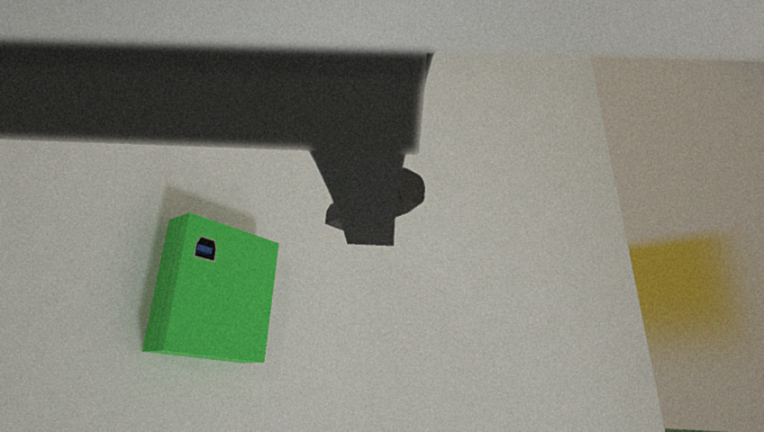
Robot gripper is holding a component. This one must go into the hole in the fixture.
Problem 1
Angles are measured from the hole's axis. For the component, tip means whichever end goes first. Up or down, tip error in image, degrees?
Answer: Down 6°
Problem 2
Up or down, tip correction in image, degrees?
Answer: Up 6°
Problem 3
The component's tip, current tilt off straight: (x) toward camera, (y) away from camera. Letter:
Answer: y
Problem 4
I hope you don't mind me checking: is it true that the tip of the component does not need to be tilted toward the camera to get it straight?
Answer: No
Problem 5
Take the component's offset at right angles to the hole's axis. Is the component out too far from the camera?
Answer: Yes
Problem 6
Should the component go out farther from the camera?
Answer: No
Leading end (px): (335, 217)
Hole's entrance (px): (206, 248)
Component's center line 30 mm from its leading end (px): (401, 190)
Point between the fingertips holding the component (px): (373, 210)
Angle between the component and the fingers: 44 degrees
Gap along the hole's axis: 65.6 mm
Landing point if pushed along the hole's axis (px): (215, 248)
